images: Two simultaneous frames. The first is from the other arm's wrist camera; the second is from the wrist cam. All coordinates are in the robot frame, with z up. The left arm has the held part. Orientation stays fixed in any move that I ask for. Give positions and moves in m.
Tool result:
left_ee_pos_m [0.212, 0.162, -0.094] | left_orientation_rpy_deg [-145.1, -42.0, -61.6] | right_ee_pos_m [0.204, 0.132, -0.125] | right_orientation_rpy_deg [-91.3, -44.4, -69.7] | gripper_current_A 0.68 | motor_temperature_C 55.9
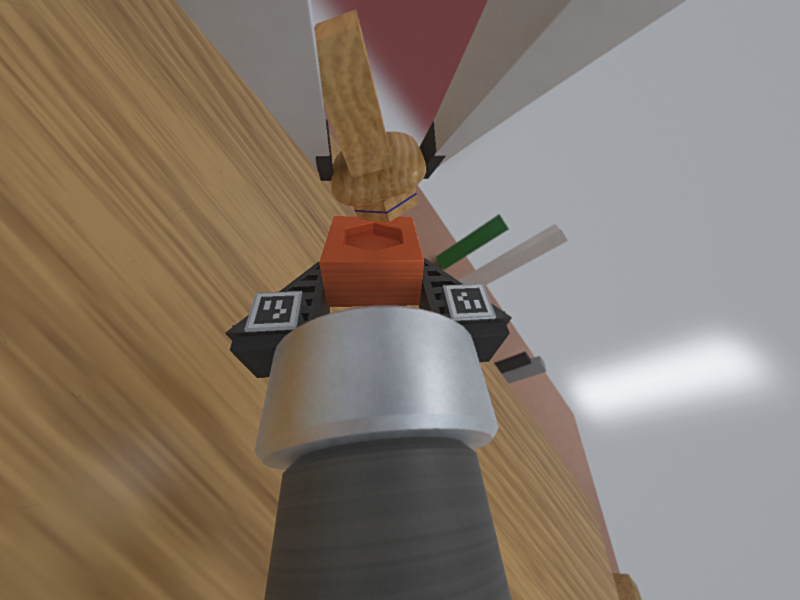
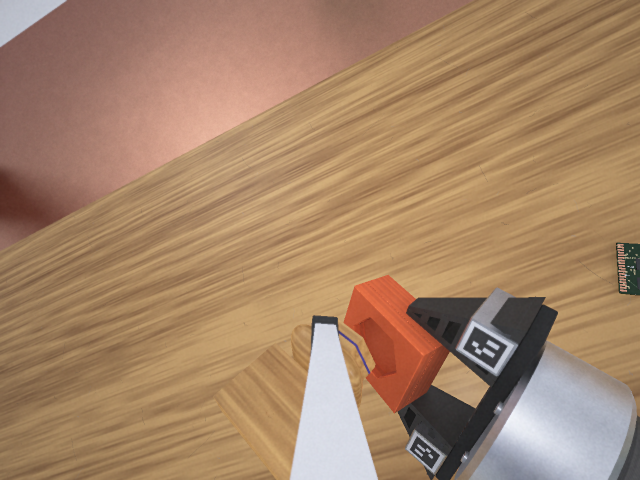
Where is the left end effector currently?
[0.212, 0.162, -0.094]
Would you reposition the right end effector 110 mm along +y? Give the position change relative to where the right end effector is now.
[0.000, 0.110, 0.000]
